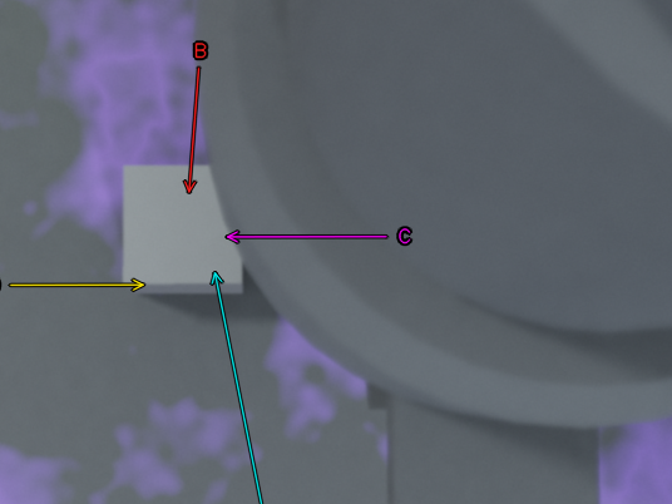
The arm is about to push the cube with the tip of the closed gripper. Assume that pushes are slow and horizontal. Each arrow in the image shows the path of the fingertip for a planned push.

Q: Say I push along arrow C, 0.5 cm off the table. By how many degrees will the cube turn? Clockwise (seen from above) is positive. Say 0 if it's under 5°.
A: 0
